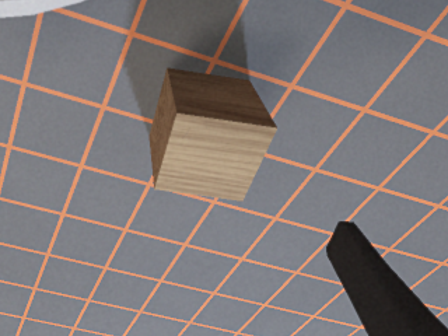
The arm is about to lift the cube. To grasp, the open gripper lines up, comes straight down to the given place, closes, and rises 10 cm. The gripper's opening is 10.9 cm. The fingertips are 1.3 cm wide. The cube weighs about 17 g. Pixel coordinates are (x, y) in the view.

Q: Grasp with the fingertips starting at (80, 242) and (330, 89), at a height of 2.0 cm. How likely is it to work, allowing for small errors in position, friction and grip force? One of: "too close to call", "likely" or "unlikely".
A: too close to call
